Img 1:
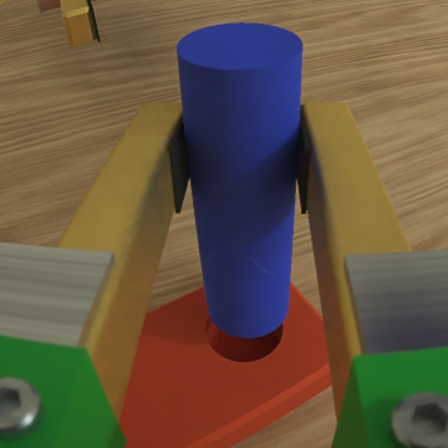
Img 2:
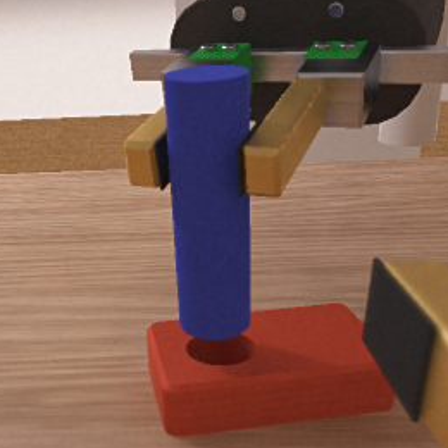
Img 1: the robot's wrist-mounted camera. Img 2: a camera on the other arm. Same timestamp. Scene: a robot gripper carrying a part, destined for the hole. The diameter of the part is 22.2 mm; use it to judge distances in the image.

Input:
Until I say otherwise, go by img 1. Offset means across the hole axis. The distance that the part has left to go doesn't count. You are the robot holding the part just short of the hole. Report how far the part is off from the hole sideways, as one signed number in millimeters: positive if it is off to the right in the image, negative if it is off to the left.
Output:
+1.4 mm
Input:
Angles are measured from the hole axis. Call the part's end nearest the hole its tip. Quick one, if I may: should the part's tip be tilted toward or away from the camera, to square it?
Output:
Away
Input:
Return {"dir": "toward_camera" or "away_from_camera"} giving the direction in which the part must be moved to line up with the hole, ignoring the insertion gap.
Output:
{"dir": "toward_camera"}
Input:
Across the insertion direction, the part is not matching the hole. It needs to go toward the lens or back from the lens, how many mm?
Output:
Toward the lens, 1.7 mm.
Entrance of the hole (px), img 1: (244, 327)
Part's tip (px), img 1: (247, 304)
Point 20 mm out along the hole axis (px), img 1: (242, 290)
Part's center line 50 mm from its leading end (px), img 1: (242, 157)
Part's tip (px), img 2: (214, 320)
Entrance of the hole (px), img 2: (221, 347)
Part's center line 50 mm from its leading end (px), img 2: (209, 165)
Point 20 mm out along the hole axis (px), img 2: (220, 290)
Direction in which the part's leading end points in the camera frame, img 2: [0.07, 0.88, 0.47]
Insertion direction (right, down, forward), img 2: [0.05, 0.91, 0.41]
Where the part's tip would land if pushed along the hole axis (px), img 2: (215, 349)
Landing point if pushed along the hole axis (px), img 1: (248, 322)
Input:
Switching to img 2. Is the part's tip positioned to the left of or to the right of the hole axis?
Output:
Left
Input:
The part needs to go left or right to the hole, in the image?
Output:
Right
